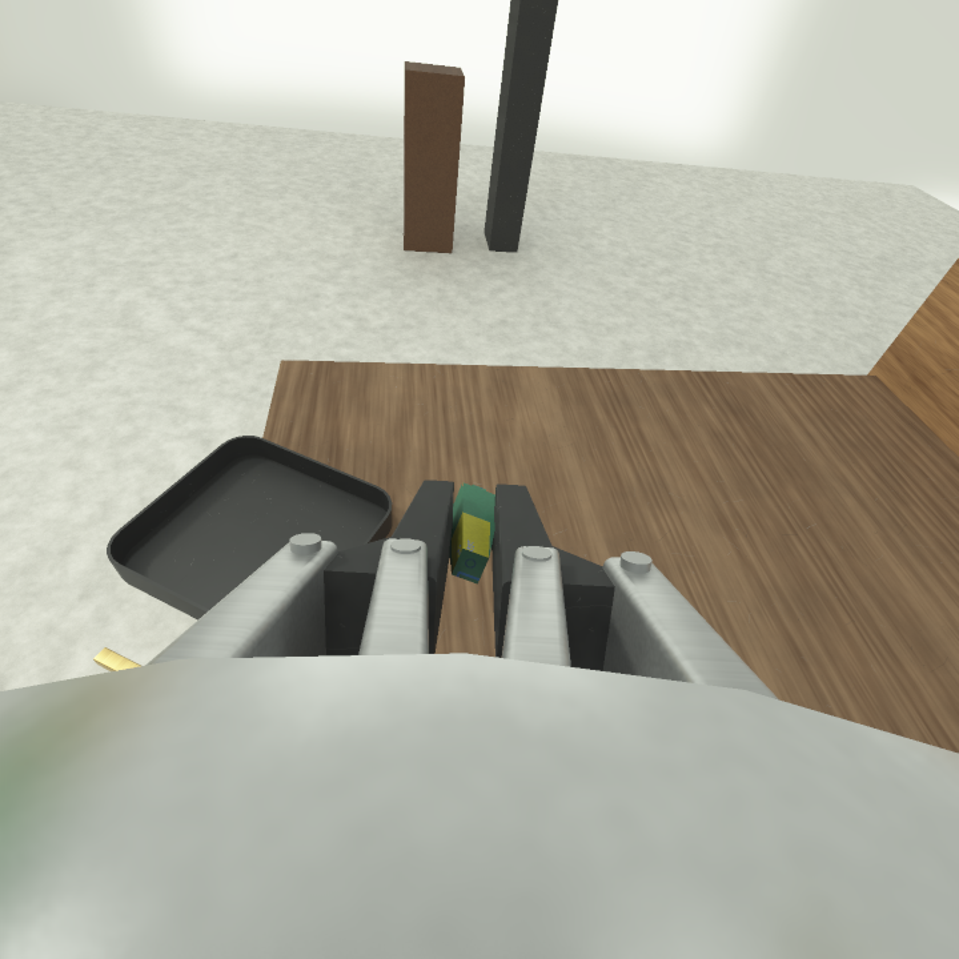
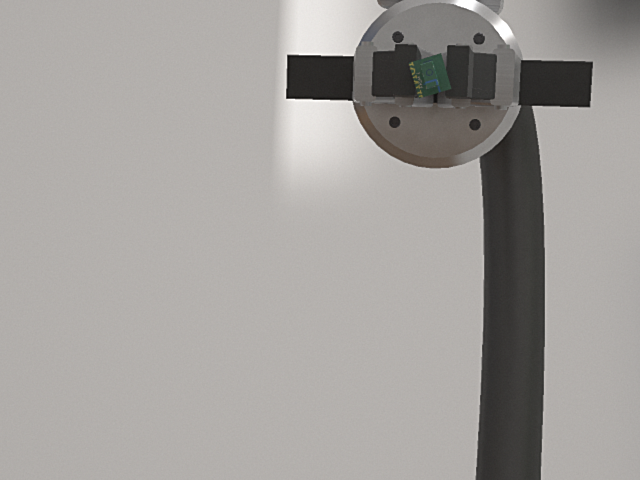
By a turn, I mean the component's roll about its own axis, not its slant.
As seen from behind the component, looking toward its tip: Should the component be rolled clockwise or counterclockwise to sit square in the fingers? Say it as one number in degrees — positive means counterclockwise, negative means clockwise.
18
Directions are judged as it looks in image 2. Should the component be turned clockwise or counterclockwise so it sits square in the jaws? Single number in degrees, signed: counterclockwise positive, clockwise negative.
-18
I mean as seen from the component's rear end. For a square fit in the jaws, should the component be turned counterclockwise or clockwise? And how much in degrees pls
counterclockwise, 18 degrees
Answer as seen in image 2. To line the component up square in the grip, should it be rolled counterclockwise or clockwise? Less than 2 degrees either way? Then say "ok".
clockwise
